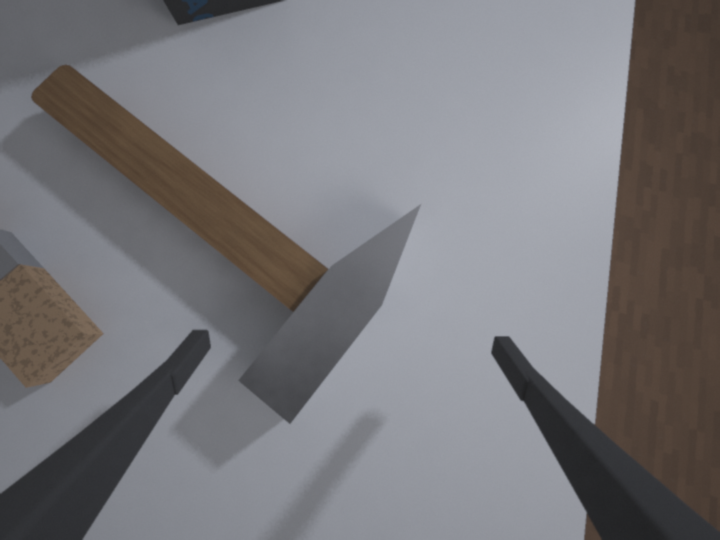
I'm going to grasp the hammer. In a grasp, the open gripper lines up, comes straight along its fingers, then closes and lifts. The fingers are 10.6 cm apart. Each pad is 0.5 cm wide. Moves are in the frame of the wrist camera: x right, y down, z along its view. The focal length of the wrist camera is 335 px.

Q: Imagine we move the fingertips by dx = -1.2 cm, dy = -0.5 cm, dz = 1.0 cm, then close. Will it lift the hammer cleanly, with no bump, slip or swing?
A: No
